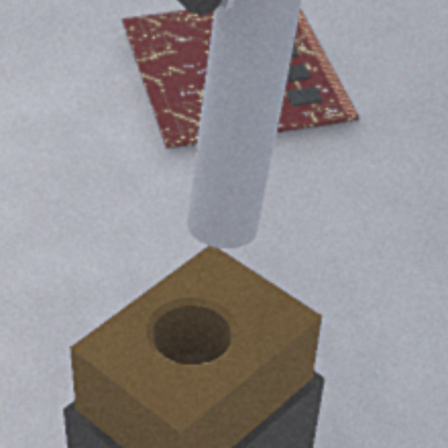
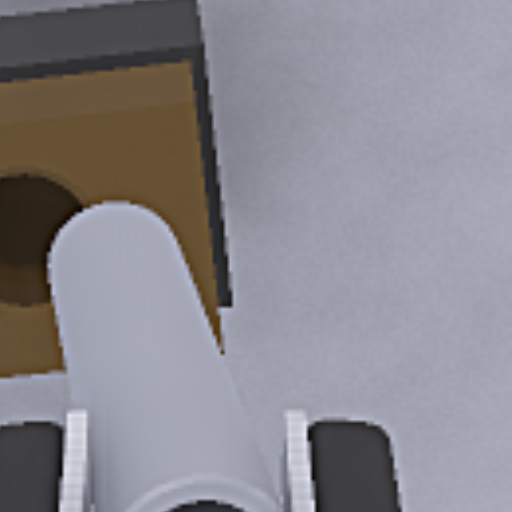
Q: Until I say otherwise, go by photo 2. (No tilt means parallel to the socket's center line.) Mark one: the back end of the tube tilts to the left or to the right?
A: right

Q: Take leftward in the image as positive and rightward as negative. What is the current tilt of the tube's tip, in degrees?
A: 6°

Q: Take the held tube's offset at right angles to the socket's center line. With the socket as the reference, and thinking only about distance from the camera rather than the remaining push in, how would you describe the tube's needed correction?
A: Further from the camera

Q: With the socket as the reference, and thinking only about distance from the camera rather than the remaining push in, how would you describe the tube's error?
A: Closer to the camera than the target

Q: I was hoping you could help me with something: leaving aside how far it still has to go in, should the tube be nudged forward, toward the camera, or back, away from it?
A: back

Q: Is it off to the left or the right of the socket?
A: right

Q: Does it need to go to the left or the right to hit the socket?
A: left

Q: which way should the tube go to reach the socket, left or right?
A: left
